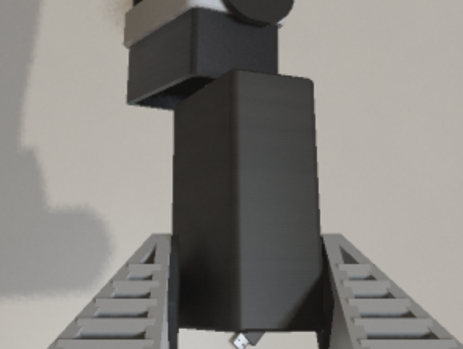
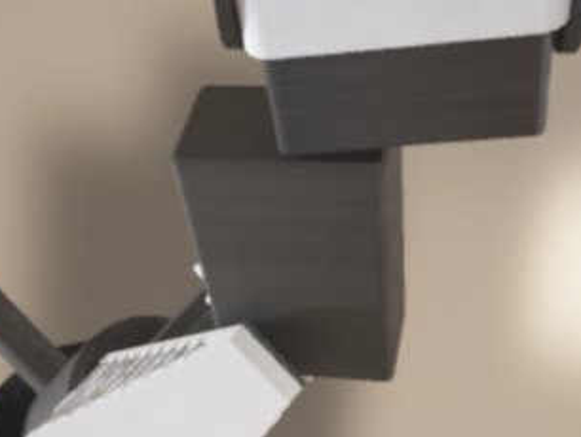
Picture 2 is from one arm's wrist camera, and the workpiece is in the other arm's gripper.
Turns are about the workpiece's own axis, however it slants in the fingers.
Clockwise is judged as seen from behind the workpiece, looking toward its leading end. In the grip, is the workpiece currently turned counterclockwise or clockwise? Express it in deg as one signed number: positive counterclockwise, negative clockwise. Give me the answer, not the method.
-24.0
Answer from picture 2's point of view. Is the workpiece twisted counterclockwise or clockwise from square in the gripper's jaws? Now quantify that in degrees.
24.0° counterclockwise
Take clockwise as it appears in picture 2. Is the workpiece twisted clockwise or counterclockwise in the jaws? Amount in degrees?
24.0° counterclockwise
